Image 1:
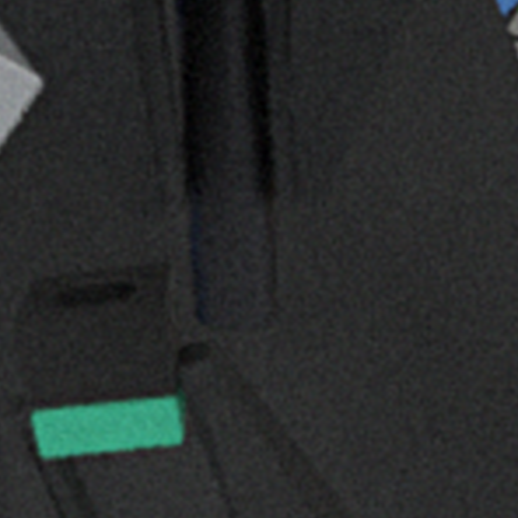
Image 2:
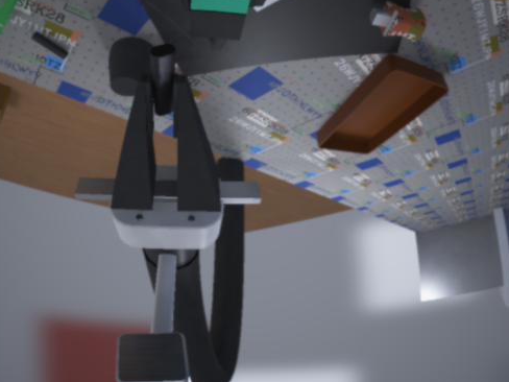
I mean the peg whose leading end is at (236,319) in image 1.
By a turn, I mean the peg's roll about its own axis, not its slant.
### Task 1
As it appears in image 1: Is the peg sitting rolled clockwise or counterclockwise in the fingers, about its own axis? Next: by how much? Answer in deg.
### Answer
22° clockwise

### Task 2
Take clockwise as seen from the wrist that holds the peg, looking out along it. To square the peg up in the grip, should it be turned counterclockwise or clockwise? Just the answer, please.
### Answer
Counterclockwise

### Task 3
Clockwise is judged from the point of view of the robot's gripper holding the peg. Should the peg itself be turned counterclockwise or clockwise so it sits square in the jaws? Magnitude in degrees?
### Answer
22° counterclockwise

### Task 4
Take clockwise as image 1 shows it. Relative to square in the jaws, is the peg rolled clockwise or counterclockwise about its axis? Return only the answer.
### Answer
Clockwise
